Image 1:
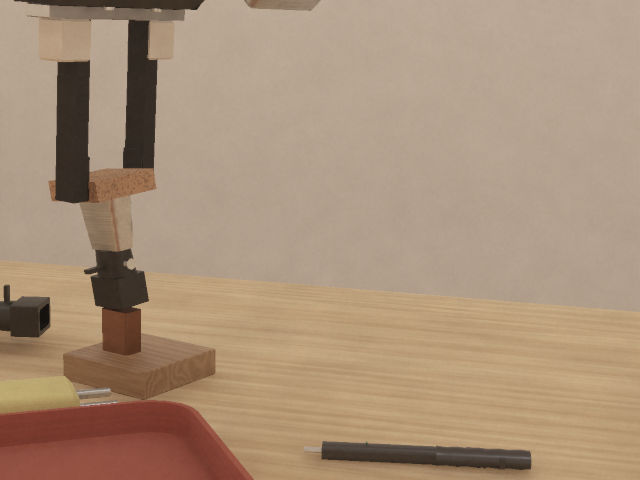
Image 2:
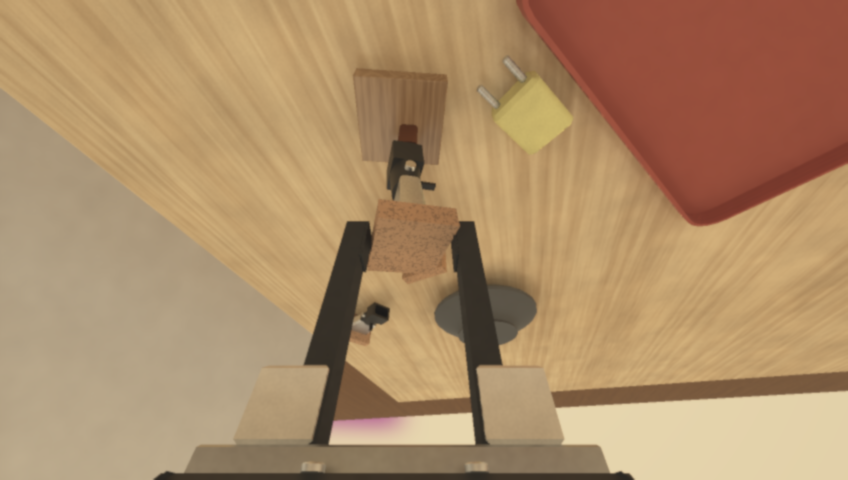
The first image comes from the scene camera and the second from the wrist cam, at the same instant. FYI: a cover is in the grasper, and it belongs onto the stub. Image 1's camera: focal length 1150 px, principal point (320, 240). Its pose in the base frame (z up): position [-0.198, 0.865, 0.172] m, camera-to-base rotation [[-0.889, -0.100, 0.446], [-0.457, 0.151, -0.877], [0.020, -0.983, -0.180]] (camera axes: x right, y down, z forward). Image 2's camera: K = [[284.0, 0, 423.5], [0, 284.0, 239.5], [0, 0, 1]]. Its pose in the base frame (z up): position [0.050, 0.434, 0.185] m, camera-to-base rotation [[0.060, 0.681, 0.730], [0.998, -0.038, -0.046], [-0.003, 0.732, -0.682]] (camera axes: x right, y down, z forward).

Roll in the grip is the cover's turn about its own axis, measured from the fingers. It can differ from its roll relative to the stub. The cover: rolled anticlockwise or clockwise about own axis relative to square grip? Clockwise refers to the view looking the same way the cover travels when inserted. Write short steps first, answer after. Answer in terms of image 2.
Across its leading end, its midline runs from (389, 156) to (417, 161)
Square in the fingers, that would run from (389, 159) to (418, 158)
So it's rolled about 15° clockwise
Answer: Clockwise
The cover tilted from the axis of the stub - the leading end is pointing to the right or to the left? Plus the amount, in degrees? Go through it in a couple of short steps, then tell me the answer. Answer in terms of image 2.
Leading end at (403, 159)
50 mm back along its center line: (408, 225)
If it were straight, that would be at (398, 216)
The difference has a component of 10.6 px to the right
At about 2.11 px/mm, that's 10.6 / 2.11 = 5.0 mm
Its back end leans asin(5.0 / 50) = 6° that way, so its leading end points to the left
Answer: Left, 6 degrees
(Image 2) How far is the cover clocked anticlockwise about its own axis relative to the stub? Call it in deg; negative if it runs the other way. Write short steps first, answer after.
Across its leading end, its midline runs from (389, 156) to (417, 161)
Matched to the stub, that would run from (389, 159) to (418, 159)
So it's rolled about 11° clockwise
Answer: -11
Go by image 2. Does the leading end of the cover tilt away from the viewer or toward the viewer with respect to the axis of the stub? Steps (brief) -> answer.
Leading end at (403, 159)
50 mm back along its center line: (408, 225)
If it were straight, that would be at (398, 216)
The difference has a component of 8.6 px away from the viewer
At about 1.53 px/mm, that's 8.6 / 1.53 = 5.6 mm
Its back end leans asin(5.6 / 50) = 6° that way, so its leading end points toward the viewer
Answer: Toward
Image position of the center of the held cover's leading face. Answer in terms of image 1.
(122, 303)
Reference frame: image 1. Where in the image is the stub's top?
(121, 308)
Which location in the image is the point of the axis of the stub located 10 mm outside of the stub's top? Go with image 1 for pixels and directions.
(121, 288)
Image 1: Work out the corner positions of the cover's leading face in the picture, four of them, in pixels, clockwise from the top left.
(94, 306), (122, 297), (150, 300), (121, 310)
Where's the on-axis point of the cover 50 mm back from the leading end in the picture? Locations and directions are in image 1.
(105, 204)
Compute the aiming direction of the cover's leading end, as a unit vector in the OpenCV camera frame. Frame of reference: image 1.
[0.13, 0.97, 0.19]
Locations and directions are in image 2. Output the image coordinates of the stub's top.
(406, 155)
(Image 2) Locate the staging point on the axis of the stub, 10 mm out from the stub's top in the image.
(406, 164)
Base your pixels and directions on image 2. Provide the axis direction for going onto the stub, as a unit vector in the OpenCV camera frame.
[0.00, -0.73, 0.68]
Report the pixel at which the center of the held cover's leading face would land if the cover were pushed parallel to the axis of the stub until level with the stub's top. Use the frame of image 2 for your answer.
(403, 157)
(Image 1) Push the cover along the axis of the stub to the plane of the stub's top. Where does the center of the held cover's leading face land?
(122, 307)
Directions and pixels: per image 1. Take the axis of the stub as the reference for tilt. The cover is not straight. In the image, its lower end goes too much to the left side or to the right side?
right
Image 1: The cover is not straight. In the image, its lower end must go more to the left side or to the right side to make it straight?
left
